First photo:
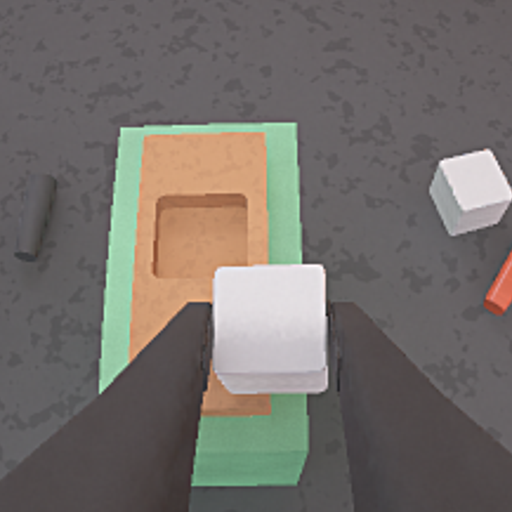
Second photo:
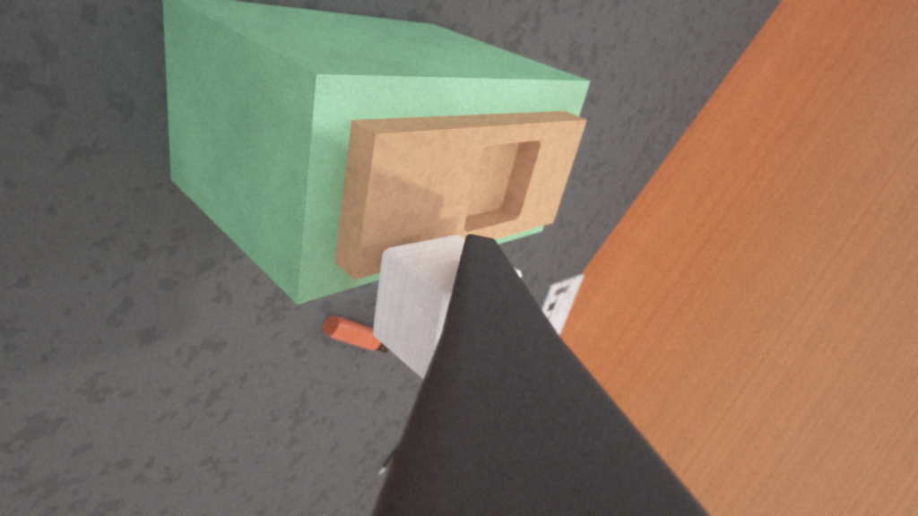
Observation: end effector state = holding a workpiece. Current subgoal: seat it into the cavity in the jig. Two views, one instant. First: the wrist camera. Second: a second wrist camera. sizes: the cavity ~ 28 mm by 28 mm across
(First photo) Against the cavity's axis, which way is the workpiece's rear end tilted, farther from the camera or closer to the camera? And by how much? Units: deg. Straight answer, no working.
3 degrees closer
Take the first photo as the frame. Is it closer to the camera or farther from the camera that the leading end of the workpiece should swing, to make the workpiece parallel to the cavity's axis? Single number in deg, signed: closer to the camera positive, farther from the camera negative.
3
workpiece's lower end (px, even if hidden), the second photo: [416, 284]
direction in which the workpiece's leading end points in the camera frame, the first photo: [0.08, 0.30, 0.95]
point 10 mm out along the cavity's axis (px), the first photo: [197, 218]
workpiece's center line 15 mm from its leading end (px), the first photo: [272, 329]
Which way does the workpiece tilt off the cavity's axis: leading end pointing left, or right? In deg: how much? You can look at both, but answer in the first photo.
5 degrees right
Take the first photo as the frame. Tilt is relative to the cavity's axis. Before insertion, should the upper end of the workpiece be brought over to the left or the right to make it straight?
right
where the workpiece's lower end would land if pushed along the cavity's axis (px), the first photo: [276, 352]
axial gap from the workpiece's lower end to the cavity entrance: 7 mm
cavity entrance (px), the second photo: [503, 185]
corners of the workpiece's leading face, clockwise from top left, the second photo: [383, 249], [458, 235], [444, 313], [372, 335]
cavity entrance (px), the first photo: [200, 234]
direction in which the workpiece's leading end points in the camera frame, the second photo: [-0.67, -0.41, 0.62]
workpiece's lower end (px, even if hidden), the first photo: [276, 344]
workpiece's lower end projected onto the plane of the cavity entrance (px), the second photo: [400, 272]
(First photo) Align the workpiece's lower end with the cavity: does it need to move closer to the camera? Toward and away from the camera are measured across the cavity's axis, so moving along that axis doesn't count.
no
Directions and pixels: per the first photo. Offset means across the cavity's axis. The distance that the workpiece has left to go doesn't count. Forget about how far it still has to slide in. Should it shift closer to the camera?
No
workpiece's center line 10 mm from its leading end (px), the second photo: [439, 301]
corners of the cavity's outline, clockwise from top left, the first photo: [156, 195], [247, 193], [247, 277], [151, 278]
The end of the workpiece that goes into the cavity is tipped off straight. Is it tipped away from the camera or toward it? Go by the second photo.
away
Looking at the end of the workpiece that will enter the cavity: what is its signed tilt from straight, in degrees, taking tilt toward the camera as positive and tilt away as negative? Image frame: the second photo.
-5°
